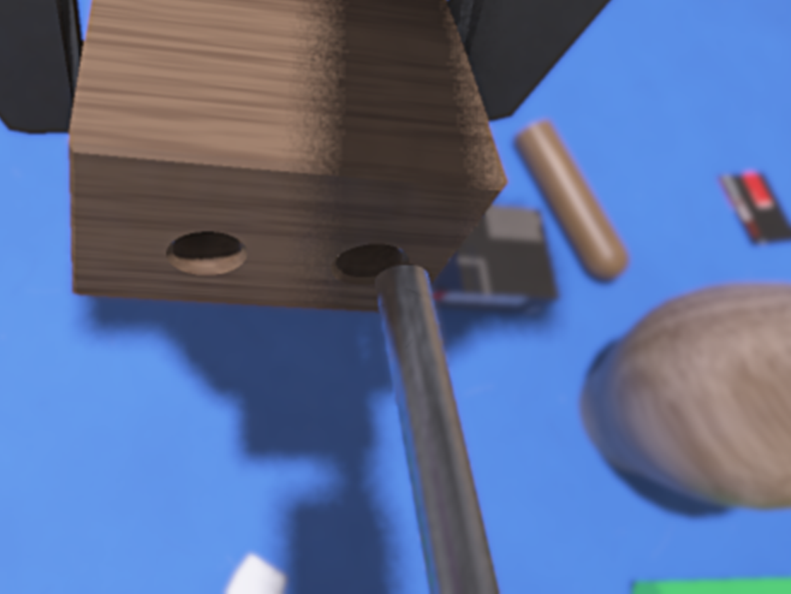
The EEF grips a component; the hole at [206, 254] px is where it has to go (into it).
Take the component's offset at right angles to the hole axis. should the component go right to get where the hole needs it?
no
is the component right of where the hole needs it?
yes
